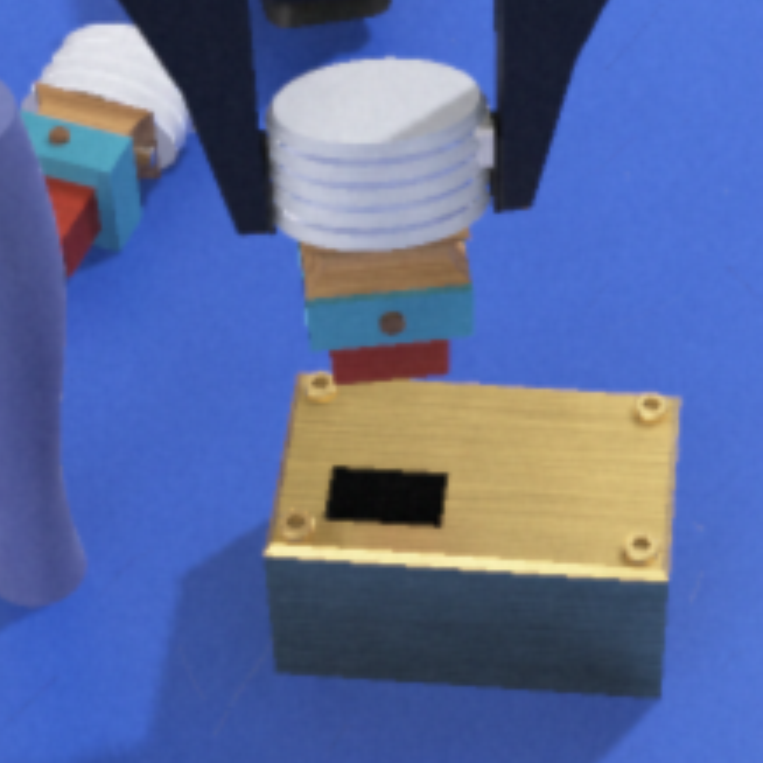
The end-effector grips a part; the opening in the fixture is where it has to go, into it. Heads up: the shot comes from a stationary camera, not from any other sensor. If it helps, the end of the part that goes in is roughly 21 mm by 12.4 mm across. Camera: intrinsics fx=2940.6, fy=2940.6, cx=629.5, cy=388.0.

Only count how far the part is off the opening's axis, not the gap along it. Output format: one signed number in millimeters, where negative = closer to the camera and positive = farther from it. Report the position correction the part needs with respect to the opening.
-8.0
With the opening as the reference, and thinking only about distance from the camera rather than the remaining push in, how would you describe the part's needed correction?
Closer to the camera
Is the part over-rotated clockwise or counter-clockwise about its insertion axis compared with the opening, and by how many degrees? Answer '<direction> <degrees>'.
counter-clockwise 13
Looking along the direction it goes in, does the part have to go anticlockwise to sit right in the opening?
No
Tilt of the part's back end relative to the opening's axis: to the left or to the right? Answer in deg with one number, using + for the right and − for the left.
0
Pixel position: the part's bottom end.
(388, 356)
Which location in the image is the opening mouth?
(386, 496)
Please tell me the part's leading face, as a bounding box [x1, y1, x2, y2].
[330, 328, 446, 386]
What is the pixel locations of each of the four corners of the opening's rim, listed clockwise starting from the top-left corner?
(332, 465), (449, 472), (441, 528), (323, 520)
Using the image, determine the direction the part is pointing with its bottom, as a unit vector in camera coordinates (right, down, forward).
[-0.03, 0.67, 0.74]
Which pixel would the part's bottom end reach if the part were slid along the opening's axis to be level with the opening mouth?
(392, 463)
